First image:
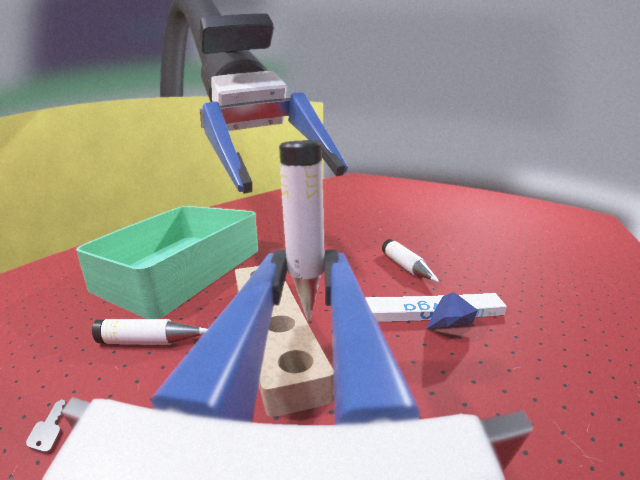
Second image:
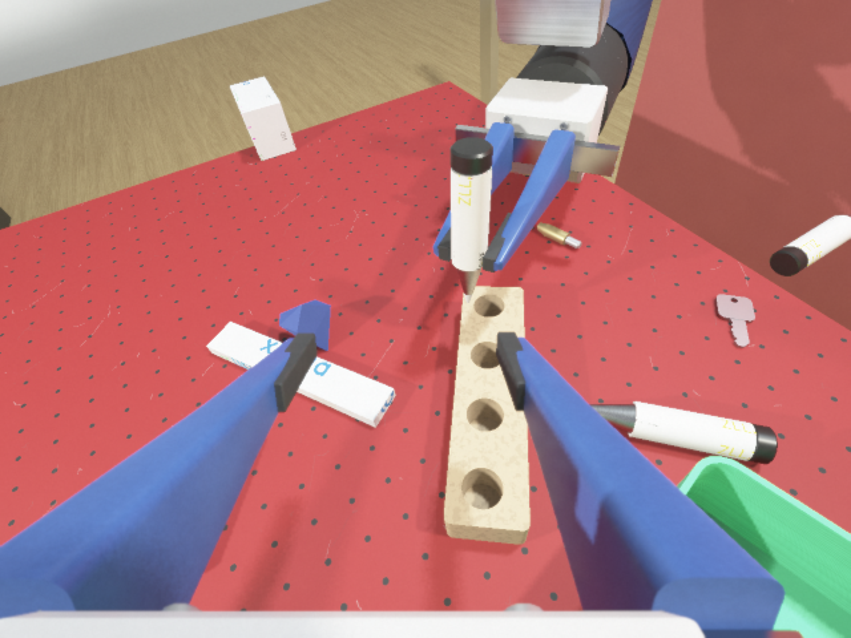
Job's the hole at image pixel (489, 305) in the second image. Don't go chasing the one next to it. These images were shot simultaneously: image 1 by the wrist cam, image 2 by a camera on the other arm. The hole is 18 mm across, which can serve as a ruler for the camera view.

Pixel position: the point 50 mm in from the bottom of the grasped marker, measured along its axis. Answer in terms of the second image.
x=469, y=224

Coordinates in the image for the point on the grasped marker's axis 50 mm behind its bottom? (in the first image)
x=304, y=228

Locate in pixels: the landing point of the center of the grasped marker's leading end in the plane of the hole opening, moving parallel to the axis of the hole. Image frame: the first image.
x=309, y=343

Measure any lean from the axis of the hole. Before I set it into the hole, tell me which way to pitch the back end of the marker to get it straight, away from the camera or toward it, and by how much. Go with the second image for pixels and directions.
Toward the camera by 3°

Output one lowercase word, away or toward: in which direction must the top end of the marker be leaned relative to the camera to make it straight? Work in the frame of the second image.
toward

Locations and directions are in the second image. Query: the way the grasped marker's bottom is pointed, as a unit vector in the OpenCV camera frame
[0.05, 0.68, 0.73]

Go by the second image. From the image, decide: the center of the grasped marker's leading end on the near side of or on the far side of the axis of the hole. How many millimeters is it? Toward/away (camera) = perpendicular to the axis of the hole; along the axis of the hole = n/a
near side, 11.3 mm

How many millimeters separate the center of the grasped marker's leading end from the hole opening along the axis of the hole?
15.9 mm

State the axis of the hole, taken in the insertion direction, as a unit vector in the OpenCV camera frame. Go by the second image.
[0.10, 0.65, 0.76]

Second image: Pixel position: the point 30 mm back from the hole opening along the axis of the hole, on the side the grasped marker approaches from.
x=489, y=268

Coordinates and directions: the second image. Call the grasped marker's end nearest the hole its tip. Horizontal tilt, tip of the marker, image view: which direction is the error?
Left

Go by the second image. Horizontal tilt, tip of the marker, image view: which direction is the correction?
Right

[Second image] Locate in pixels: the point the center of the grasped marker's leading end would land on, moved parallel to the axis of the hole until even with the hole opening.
x=468, y=320

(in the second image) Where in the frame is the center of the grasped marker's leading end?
x=468, y=301

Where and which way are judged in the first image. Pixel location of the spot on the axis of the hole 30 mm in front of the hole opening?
x=292, y=311

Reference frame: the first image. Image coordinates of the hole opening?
x=295, y=361

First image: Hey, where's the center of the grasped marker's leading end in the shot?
x=308, y=319
